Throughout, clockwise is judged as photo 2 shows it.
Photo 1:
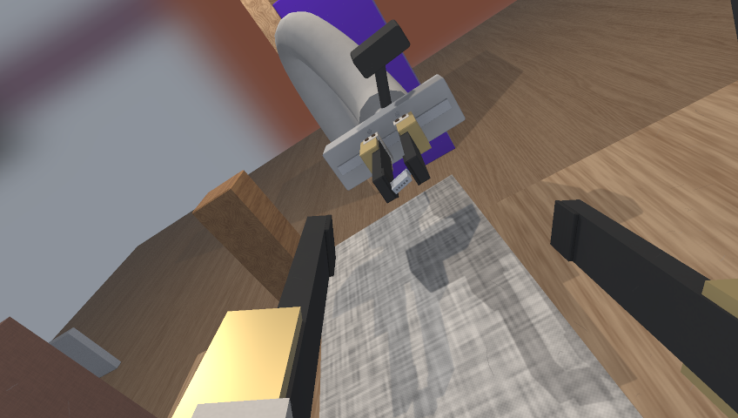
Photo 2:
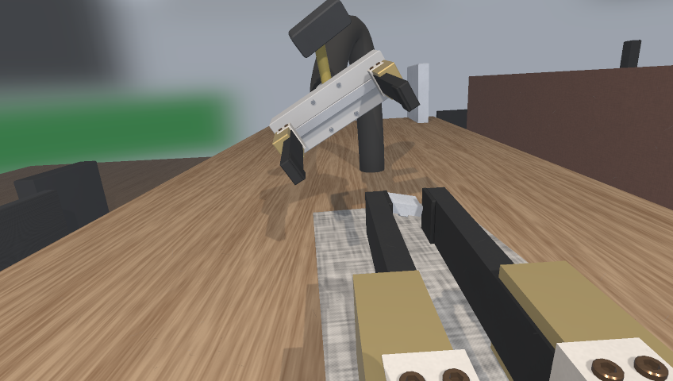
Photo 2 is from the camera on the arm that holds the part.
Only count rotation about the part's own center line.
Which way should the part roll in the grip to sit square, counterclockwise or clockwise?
Counterclockwise
